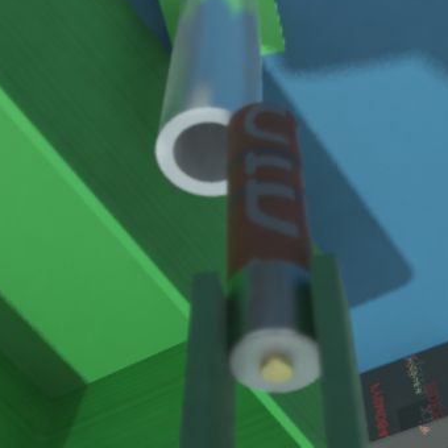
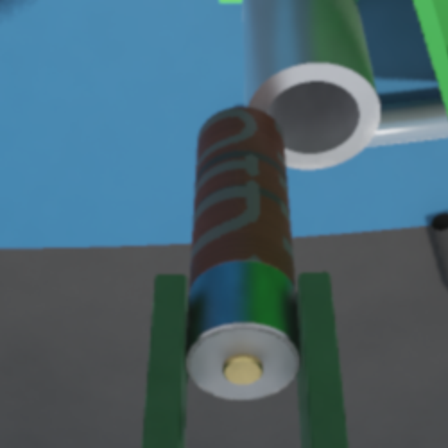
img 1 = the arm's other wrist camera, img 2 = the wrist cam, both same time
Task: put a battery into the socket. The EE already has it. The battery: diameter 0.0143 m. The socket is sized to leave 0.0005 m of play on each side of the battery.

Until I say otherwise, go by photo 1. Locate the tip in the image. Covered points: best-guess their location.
(262, 129)
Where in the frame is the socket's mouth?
(209, 152)
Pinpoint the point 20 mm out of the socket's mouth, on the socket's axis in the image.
(205, 222)
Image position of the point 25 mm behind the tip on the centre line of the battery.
(268, 227)
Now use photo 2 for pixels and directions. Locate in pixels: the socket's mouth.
(313, 118)
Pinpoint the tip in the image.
(240, 141)
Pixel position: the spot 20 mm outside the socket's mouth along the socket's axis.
(322, 202)
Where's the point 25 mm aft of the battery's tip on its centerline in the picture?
(241, 238)
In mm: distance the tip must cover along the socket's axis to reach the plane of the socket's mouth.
0.7 mm
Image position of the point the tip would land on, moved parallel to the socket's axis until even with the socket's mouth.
(240, 138)
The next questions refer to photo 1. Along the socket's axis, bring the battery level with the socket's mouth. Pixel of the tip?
(262, 126)
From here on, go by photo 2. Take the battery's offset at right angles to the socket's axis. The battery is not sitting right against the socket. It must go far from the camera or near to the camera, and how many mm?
Near to the camera, by 3.1 mm.
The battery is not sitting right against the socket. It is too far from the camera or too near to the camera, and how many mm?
Too far from the camera, by 3.1 mm.
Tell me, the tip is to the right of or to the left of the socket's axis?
left
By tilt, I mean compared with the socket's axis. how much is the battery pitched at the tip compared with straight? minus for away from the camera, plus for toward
-5°
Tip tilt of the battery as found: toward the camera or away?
As found, the tip is tilted 5° away from the camera.
